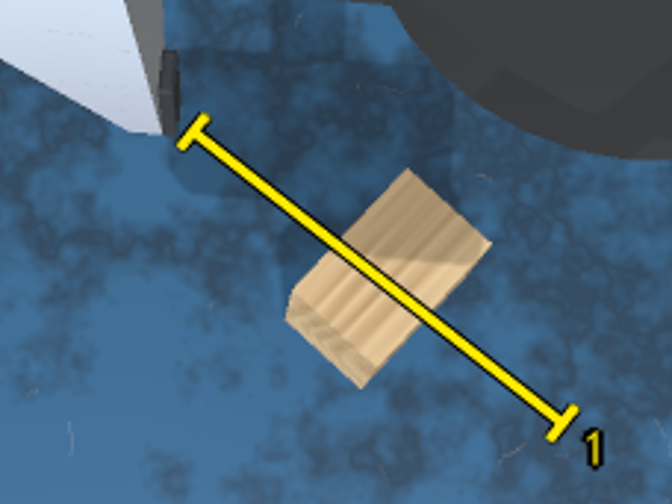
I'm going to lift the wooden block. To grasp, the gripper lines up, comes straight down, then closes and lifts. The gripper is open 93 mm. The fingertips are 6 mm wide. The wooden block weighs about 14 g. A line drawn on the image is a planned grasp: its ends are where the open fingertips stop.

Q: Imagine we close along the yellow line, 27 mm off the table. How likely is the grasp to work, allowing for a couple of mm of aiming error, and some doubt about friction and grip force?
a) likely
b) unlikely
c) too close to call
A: a
